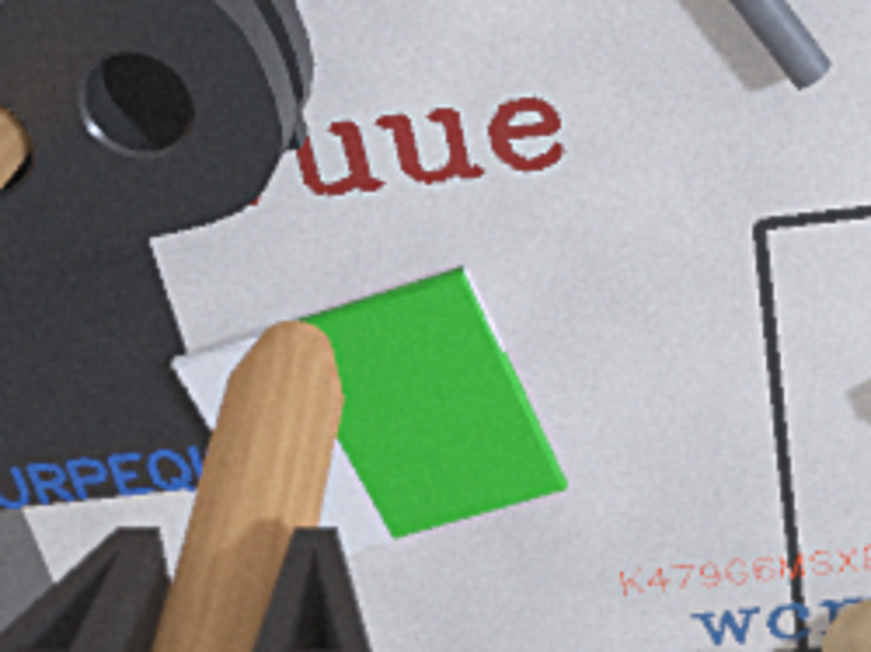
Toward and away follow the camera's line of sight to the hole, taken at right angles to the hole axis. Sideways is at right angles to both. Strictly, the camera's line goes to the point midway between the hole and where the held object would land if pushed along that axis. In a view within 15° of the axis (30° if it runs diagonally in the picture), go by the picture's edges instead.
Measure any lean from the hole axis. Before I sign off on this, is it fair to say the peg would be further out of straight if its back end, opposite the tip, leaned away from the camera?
Yes
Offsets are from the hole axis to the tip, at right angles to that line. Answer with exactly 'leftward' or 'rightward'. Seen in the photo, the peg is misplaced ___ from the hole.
rightward
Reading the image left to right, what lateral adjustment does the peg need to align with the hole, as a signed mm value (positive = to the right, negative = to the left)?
-23.4 mm
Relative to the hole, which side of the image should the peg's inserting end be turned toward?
Right
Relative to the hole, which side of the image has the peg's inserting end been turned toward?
Left
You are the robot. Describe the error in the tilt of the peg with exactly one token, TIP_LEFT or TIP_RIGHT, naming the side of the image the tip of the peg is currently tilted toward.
TIP_LEFT
